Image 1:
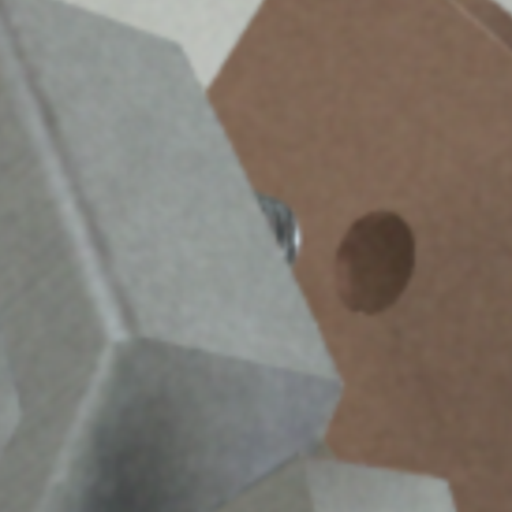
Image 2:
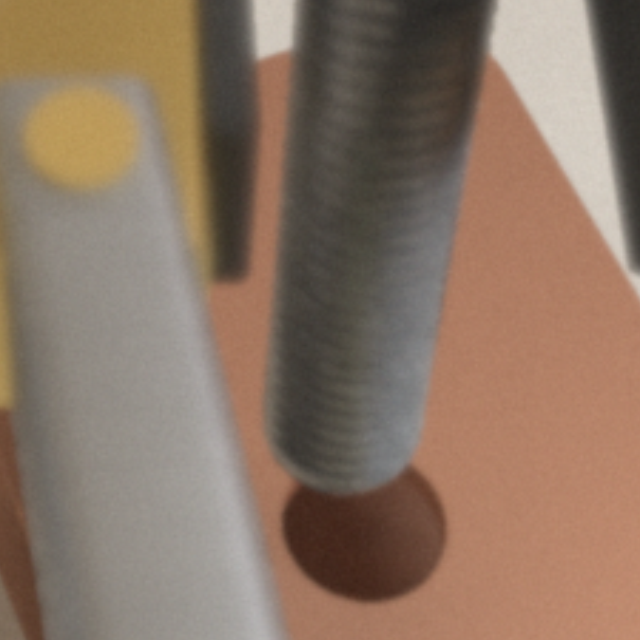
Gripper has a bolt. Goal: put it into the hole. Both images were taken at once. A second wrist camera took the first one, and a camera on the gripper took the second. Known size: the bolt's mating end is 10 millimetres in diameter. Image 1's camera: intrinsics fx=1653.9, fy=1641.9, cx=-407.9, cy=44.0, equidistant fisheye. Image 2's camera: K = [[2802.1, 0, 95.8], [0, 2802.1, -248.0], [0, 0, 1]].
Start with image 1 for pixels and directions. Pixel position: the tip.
(267, 248)
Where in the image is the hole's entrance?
(373, 262)
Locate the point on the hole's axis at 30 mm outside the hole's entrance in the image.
(166, 193)
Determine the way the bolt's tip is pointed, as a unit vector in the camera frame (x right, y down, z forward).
[0.91, 0.26, 0.33]
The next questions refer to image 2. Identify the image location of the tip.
(340, 424)
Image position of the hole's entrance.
(364, 523)
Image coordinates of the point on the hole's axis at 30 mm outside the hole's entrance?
(416, 287)
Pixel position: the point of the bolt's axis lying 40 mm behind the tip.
(389, 49)
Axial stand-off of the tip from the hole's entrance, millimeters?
13.5 mm
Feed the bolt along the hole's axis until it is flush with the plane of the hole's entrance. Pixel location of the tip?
(321, 523)
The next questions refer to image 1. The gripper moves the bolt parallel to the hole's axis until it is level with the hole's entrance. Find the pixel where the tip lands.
(354, 276)
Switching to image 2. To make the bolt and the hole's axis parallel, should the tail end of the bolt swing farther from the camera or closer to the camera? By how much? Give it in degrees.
farther, 0.5 degrees
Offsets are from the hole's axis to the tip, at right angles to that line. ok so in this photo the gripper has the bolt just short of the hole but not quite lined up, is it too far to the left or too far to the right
too far to the left
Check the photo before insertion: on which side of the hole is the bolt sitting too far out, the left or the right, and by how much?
The left, 2.7 mm
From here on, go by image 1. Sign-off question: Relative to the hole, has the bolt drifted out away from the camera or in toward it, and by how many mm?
Out away from the camera, 2.0 mm
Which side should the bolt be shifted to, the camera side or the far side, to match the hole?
The camera side, 2.0 mm.
